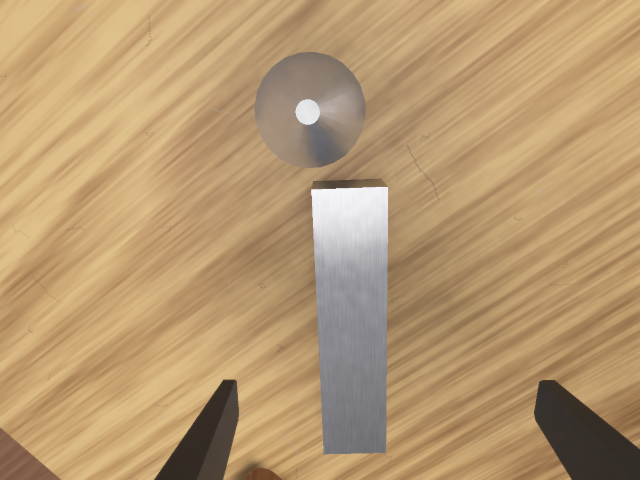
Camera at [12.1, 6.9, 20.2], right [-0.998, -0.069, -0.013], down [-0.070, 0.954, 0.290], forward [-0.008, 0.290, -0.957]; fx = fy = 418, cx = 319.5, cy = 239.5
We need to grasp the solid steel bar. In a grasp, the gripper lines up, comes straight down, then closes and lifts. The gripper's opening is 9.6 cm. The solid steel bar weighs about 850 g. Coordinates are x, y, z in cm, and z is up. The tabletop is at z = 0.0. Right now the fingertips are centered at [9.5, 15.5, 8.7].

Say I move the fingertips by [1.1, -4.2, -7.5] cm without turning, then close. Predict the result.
It swings in the fingers, since they grip too far from its center of mass.

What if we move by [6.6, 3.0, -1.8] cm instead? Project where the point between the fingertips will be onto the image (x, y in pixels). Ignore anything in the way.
[198, 419]

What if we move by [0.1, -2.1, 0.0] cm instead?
[392, 339]

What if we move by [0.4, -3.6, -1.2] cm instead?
[380, 277]

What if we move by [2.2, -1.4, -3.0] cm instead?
[323, 312]

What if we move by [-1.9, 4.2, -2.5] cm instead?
[413, 446]

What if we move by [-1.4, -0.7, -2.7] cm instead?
[416, 338]

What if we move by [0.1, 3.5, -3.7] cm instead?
[363, 409]

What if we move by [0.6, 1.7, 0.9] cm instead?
[364, 461]
